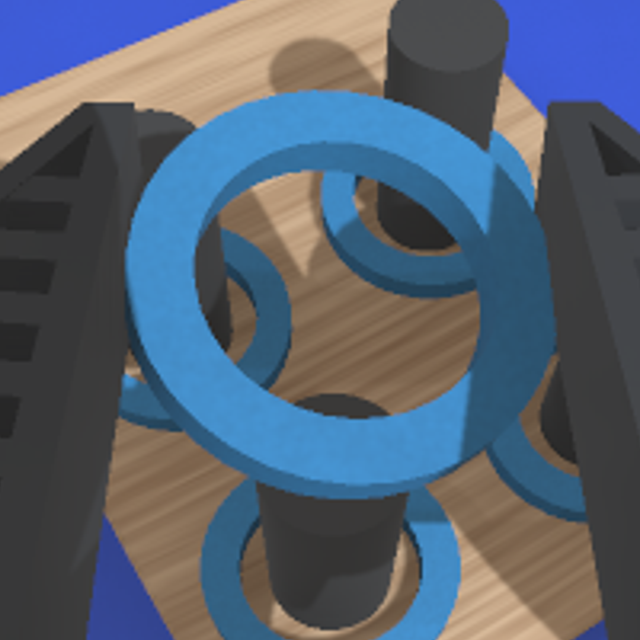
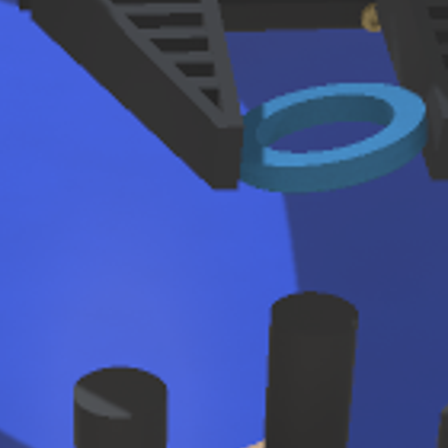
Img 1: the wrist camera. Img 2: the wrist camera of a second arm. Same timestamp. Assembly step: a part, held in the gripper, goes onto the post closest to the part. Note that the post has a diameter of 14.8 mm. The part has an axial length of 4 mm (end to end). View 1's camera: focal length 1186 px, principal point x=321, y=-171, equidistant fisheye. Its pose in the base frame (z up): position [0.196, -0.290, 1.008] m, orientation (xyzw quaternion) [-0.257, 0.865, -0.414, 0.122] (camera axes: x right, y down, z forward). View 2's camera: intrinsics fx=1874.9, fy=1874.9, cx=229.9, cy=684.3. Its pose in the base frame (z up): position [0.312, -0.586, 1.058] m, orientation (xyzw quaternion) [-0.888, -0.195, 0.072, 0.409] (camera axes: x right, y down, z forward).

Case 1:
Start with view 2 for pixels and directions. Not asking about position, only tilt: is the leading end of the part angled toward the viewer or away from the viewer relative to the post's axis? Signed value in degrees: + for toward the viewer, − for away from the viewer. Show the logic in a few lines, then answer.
Leading end at x=328, y=150
10 mm back along its center line: x=319, y=87
If it were straight, that would be at x=333, y=88
The difference has a component of 0.9 px away from the viewer
At about 2.71 px/mm, that's 0.9 / 2.71 = 0.3 mm
Its top leans asin(0.3 / 10) = 2° that way, so its leading end points toward the viewer
Final answer: 2
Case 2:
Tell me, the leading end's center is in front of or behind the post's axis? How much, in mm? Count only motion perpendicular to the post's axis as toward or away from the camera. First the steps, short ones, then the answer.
View 2: leading end at x=328, y=150, post at x=314, y=313
View 1: leading end at x=336, y=297, post at x=333, y=463
Let g be the gap along the axis, d the offset away from view 2's camera, and s the offset to the right in view 2
s ≈ 0.5 mm
In view 2 it looks 25.0 mm out along the axis: 0.87 g + 0.49 d = 25.0
In view 1 it looks 12.3 mm out along the axis: 0.35 g - 0.92 d + 0.18 s = 12.3
Solving: g = 29.8 mm, d = -1.9 mm
Final answer: in front, 1.9 mm
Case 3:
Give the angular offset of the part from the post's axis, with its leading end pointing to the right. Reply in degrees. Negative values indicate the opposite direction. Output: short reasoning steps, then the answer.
Leading end at x=328, y=150
10 mm back along its center line: x=319, y=87
If it were straight, that would be at x=333, y=88
The difference has a component of 13.5 px to the left
At about 6.57 px/mm, that's 13.5 / 6.57 = 2.1 mm
Its top leans asin(2.1 / 10) = 12° that way, so its leading end points to the right
Final answer: 12
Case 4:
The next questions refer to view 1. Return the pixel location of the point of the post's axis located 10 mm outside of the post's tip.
x=334, y=423
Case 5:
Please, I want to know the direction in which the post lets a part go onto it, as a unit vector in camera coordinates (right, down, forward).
[0.00, 0.78, 0.63]
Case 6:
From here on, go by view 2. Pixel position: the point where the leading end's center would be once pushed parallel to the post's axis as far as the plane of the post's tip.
x=316, y=319
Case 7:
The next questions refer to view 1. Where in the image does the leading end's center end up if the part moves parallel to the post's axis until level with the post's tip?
x=333, y=444
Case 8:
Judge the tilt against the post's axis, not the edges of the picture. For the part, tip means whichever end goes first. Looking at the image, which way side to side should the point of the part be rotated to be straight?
Right
